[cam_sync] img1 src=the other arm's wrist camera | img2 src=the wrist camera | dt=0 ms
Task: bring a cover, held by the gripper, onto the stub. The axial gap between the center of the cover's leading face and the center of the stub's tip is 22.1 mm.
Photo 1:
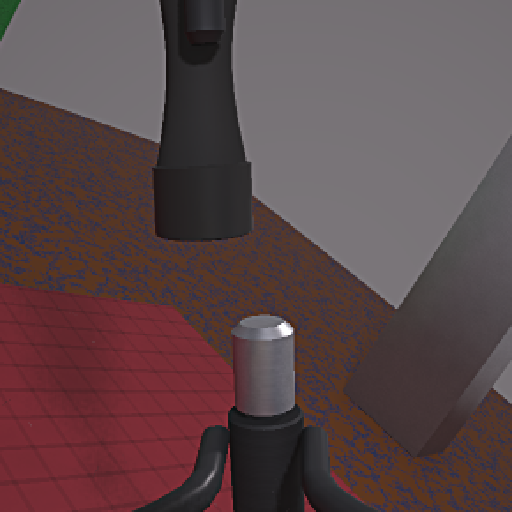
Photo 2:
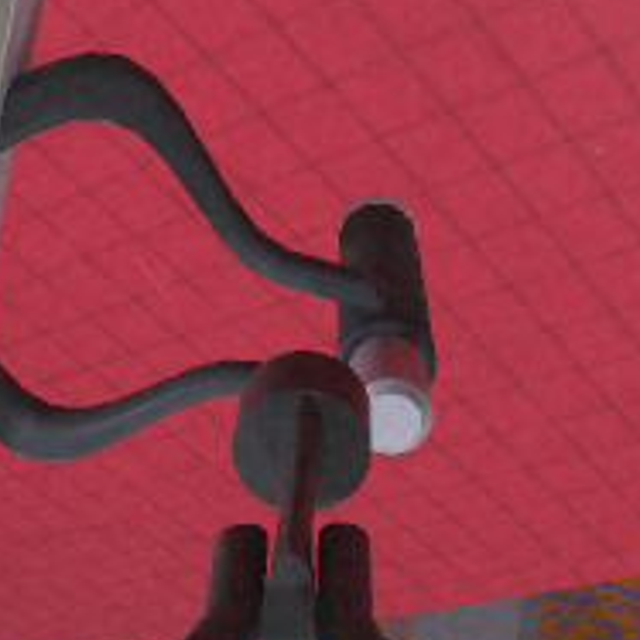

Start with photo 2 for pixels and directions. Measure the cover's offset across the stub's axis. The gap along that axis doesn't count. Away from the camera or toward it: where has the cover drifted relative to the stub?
Toward it
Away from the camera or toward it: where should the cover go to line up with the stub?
Away from it
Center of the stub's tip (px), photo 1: (262, 321)
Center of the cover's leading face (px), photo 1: (204, 232)
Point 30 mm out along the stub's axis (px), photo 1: (258, 179)
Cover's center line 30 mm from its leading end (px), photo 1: (199, 67)
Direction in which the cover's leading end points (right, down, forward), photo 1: [0.01, 0.95, 0.31]
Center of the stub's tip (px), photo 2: (391, 422)
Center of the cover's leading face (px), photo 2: (305, 409)
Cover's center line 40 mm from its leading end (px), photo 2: (292, 569)
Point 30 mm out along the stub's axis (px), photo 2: (398, 521)
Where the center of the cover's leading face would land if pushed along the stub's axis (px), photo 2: (308, 345)
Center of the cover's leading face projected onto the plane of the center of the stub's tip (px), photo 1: (210, 346)
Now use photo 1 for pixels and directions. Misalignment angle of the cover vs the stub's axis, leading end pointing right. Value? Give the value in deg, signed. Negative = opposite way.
0
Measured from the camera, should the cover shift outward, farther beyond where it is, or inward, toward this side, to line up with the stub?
Outward
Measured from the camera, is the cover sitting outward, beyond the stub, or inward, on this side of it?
Inward
